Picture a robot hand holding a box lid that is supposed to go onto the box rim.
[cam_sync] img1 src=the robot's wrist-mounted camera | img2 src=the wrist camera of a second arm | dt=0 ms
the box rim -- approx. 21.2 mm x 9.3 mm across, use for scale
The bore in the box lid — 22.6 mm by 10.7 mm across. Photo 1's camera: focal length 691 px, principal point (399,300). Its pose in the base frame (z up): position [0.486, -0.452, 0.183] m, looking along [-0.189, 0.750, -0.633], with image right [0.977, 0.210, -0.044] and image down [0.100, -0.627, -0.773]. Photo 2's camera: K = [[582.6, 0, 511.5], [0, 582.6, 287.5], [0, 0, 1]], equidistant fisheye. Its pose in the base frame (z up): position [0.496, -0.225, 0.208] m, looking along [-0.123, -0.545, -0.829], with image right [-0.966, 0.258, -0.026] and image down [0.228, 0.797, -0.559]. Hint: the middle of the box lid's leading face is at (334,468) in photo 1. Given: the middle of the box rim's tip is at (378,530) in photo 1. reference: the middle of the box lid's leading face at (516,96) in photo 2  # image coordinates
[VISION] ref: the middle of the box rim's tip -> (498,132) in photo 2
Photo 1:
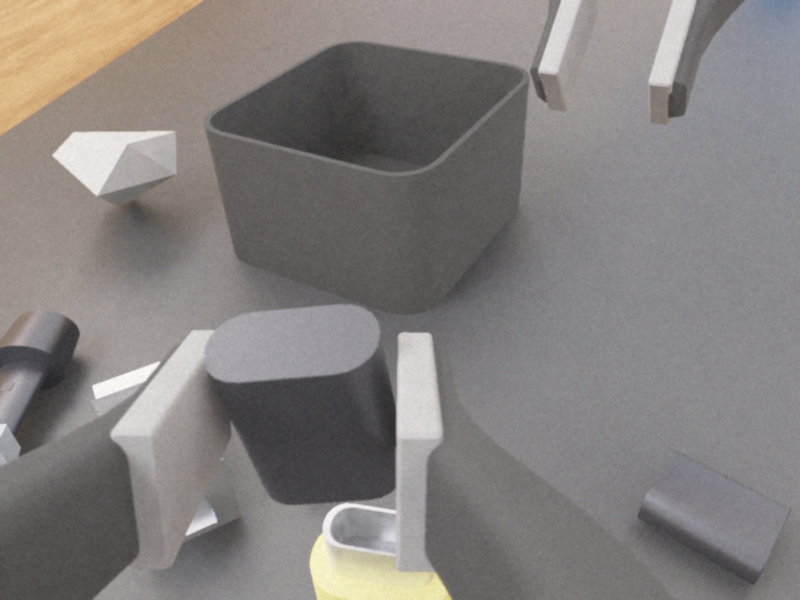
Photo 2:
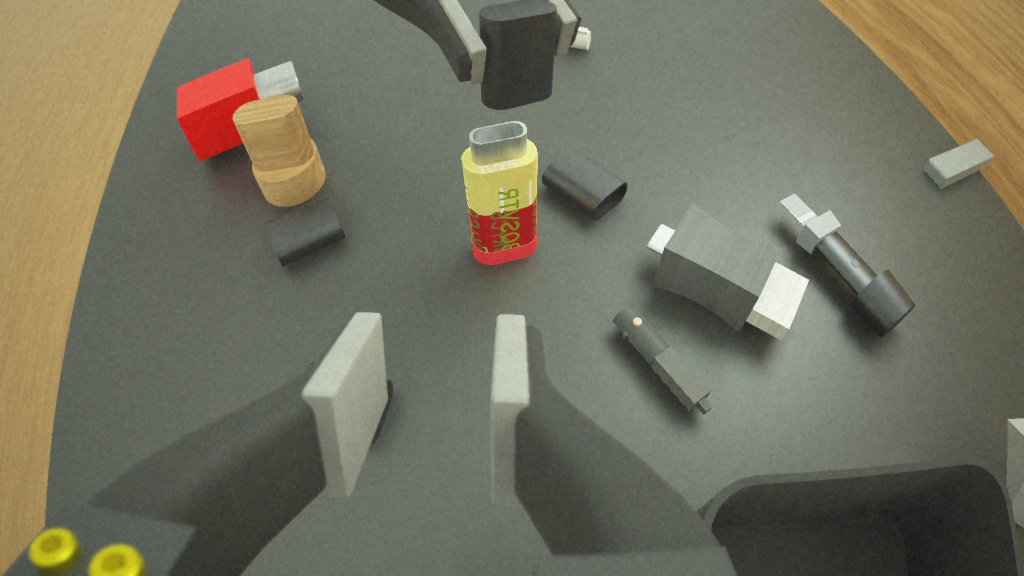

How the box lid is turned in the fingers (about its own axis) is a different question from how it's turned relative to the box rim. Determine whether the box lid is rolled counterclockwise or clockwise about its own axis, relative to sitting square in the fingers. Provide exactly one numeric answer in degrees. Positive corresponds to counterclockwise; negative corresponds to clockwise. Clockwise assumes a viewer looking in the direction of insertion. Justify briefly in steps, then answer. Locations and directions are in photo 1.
Across its bottom, its midline runs from (263,473) to (406,463)
Square in the fingers, that would run from (264,473) to (406,464)
So it's rolled about 1° counterclockwise
=> 1
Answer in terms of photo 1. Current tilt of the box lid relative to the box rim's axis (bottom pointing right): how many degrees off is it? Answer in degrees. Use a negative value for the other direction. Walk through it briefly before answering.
Bottom at (334,468)
30 mm back along its center line: (295,355)
If it were straight, that would be at (313,342)
The difference has a component of 19.3 px left
At about 6.92 px/mm, that's 19.3 / 6.92 = 2.8 mm
Its back end leans asin(2.8 / 30) = 5° that way, so its bottom points right
=> 5
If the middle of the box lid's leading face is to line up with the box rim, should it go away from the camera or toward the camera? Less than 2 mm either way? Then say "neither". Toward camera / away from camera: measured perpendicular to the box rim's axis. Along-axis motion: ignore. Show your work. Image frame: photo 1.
Photo 1: bottom at (334,468), box rim at (378,530)
Photo 2: bottom at (516,96), box rim at (498,132)
Let g be the gap along the axis, d the offset away from photo 1's camera, and s the offset to the right in photo 1
s ≈ -6.3 mm
In photo 1 it looks 11.1 mm out along the axis: 0.54 g + 0.84 d + 0.04 s = 11.1
In photo 2 it looks 12.4 mm out along the axis: 0.76 g - 0.54 d - 0.36 s = 12.4
Solving: g = 15.7 mm, d = 3.4 mm
=> Toward
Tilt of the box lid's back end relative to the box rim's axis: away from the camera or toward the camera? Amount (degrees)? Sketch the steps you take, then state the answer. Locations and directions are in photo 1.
If it were straight, the box lid would be seen about 38° from end-on
It's seen about 35° from end-on
Its back end leans 38 - 35 = 3° toward the camera, so its bottom points away from the camera
=> Toward, 3°
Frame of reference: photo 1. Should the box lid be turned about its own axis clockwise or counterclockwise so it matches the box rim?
Clockwise
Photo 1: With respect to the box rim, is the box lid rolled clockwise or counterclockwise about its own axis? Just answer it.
Counterclockwise
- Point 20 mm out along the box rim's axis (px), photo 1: (371,463)
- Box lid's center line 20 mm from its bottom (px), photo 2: (517,44)
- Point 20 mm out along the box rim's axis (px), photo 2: (495,88)
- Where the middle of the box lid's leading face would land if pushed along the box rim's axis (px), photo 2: (517,130)
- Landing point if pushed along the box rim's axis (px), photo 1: (343,520)
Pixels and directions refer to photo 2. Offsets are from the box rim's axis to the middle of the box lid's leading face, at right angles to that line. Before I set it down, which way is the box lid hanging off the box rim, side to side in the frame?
Right
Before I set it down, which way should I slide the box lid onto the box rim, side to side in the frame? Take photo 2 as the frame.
Left
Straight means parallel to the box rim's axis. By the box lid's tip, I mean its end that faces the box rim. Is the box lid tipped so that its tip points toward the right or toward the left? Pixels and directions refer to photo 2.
Its tip points toward the left.
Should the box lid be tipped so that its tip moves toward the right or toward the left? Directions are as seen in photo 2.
Its tip should move toward the right.
